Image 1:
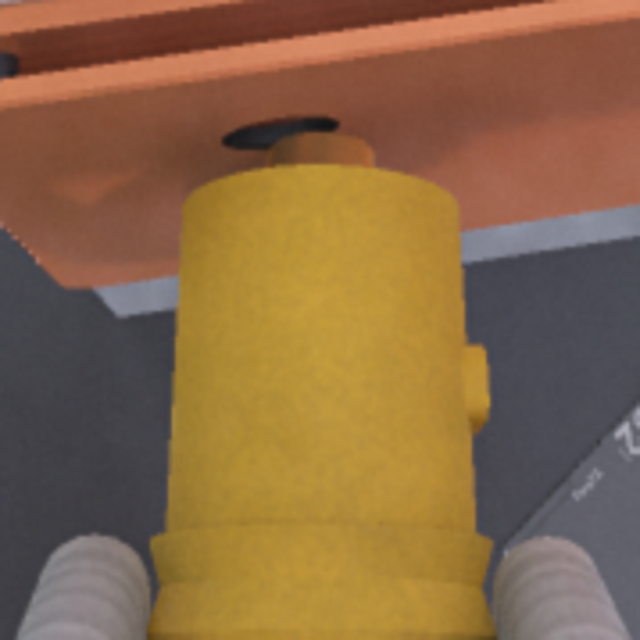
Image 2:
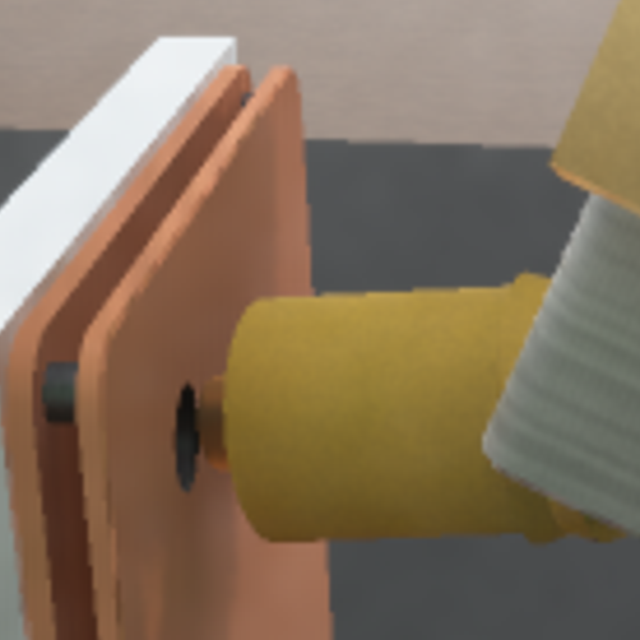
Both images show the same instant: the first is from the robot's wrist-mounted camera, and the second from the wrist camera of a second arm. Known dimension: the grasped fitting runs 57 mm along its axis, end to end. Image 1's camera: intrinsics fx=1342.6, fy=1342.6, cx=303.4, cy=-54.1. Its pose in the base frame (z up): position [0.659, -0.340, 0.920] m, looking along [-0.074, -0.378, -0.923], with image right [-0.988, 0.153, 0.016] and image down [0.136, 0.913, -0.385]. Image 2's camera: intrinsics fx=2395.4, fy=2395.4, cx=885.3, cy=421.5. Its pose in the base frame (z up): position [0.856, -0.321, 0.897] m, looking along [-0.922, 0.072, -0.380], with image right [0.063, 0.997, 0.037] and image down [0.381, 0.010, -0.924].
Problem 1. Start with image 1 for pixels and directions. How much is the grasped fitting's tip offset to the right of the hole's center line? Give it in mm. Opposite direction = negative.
3.0
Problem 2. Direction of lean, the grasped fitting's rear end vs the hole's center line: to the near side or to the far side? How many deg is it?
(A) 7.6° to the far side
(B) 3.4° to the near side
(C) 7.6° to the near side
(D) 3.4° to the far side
C
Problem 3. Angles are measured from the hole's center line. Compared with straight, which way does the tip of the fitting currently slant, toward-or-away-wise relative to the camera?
Away from the camera
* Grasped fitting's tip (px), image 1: [320, 151]
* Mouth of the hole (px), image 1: [280, 133]
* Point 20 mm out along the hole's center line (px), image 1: [318, 383]
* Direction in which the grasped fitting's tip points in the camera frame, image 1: [0.01, -0.87, 0.50]
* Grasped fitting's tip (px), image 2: [216, 423]
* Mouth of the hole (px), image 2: [187, 438]
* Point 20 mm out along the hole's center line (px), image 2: [412, 440]
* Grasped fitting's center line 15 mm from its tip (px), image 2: [375, 416]
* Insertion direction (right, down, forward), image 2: [-1.00, -0.01, -0.07]
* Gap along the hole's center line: 2.0 mm
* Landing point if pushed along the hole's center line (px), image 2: [193, 423]
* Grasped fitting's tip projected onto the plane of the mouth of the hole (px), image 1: [316, 127]
